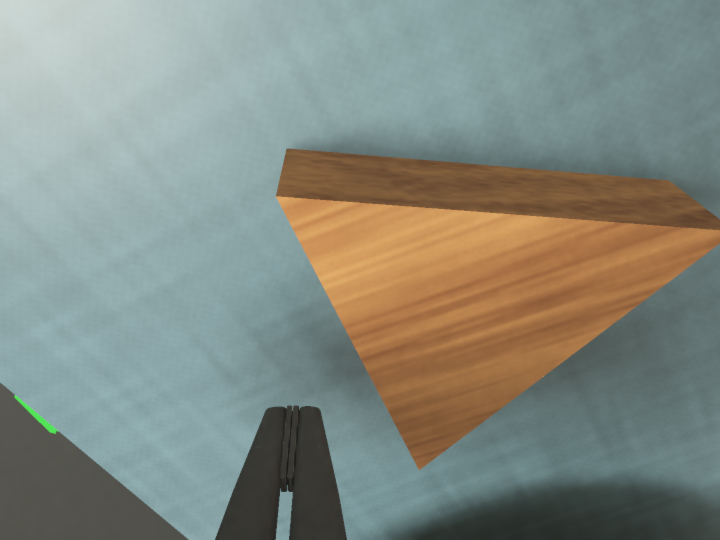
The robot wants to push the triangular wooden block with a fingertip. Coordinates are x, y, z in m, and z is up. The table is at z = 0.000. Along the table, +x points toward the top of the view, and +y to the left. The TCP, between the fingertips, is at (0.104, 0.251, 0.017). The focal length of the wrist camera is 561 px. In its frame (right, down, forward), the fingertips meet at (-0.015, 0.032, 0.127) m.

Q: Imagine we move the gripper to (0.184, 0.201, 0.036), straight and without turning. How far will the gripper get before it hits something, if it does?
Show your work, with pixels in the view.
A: Path of the gripper's tip: (293, 412) to (638, 53)
Height above the table: 0.017 m to 0.036 m
After 0.021 m, a finger hits the triangular wooden block at (369, 369).
Answer: About 0.021 m
